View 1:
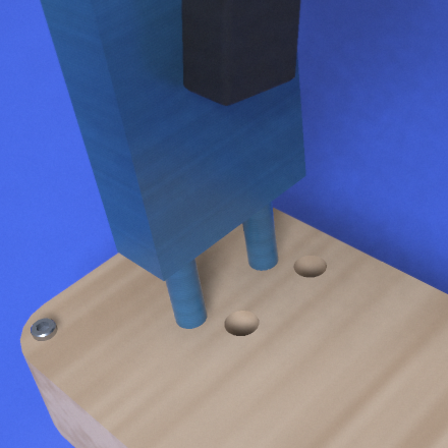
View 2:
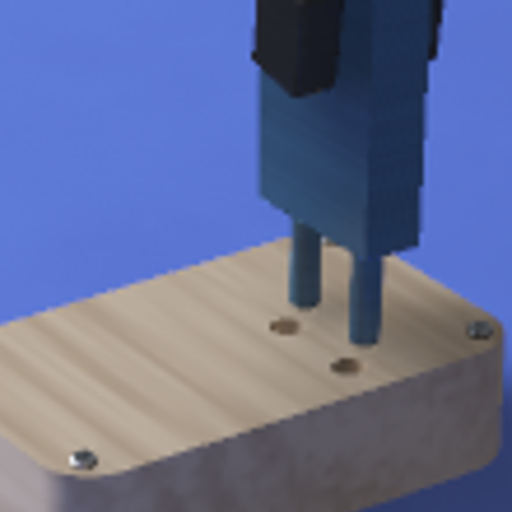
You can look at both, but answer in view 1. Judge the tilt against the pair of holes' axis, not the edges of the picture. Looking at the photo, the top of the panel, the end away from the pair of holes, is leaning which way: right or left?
left

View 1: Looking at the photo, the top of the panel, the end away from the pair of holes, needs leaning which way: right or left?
right

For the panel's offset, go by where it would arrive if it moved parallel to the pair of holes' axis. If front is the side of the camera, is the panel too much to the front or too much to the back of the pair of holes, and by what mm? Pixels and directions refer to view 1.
Too much to the back, 1.5 mm.

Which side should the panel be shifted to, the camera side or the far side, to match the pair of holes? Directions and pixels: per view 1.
The camera side, 1.5 mm.

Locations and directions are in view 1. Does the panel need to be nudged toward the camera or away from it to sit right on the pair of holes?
Toward it

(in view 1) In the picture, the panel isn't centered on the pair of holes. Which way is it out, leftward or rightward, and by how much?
Leftward, 7.9 mm

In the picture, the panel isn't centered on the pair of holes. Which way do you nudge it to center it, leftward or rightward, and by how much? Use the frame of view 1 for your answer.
Rightward, 7.9 mm
